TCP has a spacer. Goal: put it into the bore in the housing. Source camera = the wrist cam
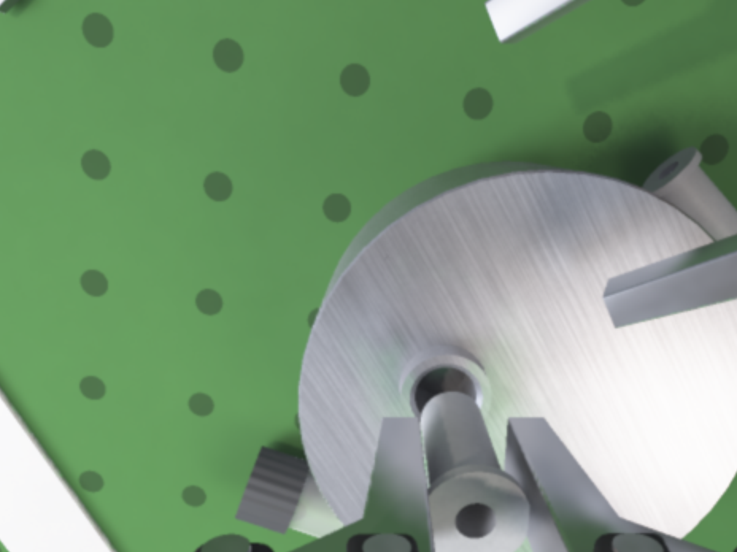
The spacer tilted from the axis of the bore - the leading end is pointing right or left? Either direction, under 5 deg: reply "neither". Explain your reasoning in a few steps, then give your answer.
Leading end at (451, 419)
30 mm back along its center line: (473, 512)
If it were straight, that would be at (472, 511)
The difference has a component of 0.7 px right
At about 7.52 px/mm, that's 0.7 / 7.52 = 0.1 mm
Its back end leans asin(0.1 / 30) = 0° that way
Answer: neither
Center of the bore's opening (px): (446, 398)
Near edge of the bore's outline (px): (439, 369)
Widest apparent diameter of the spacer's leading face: 61 px
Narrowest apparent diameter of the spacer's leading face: 55 px
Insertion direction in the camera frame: [-0.01, -0.35, 0.94]
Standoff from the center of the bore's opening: 10.6 mm
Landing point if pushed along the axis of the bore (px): (446, 397)
